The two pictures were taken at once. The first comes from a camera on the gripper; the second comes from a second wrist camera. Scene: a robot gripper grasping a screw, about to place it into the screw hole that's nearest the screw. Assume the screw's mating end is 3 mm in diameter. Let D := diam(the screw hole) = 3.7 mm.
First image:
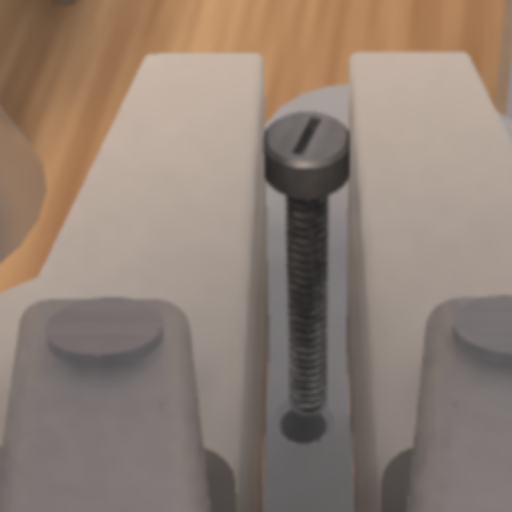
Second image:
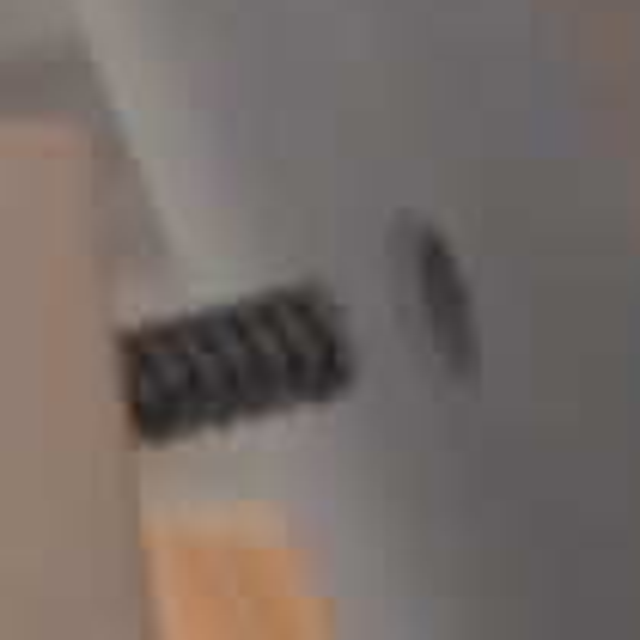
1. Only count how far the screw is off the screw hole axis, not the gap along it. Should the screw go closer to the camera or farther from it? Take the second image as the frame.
Farther
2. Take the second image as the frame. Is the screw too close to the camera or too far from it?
Too close
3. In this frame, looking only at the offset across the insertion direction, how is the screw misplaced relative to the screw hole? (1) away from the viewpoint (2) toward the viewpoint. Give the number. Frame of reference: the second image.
2
